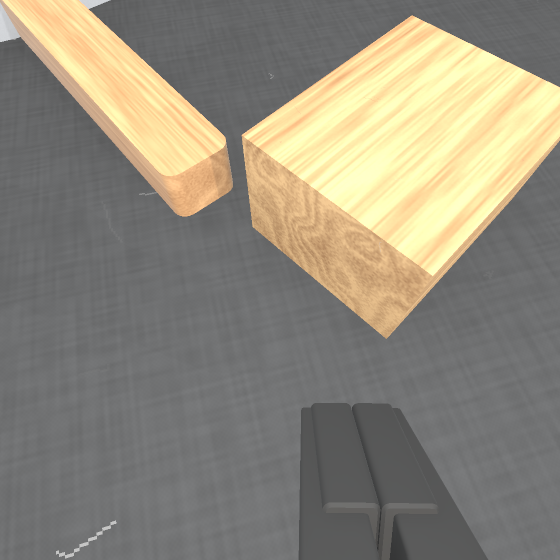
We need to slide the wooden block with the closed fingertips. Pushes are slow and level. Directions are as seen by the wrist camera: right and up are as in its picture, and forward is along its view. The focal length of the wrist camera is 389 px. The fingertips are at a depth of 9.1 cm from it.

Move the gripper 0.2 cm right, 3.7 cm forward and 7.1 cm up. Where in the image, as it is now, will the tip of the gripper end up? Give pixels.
(336, 175)

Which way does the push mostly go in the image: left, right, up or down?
up

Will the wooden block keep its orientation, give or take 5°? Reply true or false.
false
